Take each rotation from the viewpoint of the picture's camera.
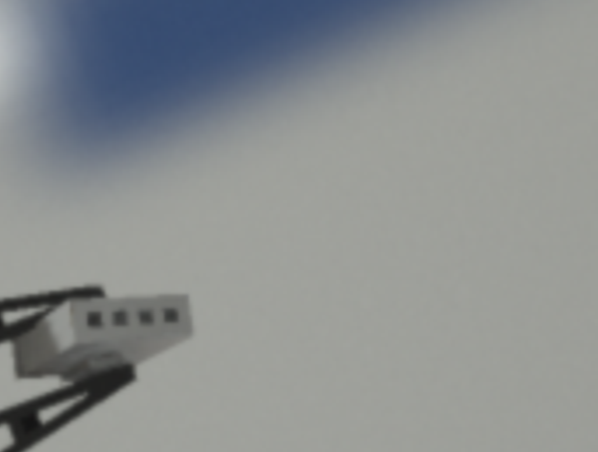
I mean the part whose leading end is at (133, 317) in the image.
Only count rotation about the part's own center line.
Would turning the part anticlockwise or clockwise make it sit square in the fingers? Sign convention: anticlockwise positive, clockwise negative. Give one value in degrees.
16
